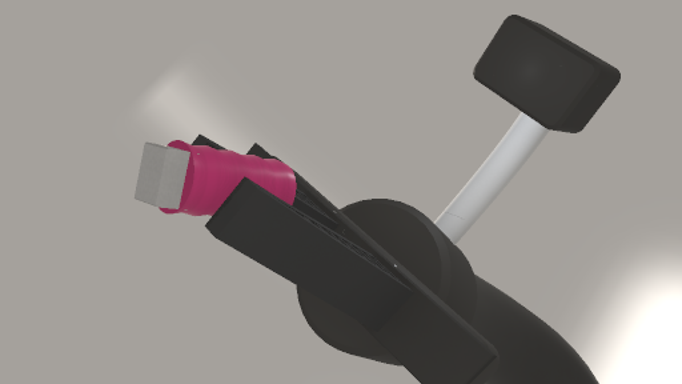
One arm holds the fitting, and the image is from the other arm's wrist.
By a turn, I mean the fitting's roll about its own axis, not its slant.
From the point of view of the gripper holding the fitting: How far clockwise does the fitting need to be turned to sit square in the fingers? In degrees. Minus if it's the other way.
-22
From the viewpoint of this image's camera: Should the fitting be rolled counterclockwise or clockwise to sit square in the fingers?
Clockwise
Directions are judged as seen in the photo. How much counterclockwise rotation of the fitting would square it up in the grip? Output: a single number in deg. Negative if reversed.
-22
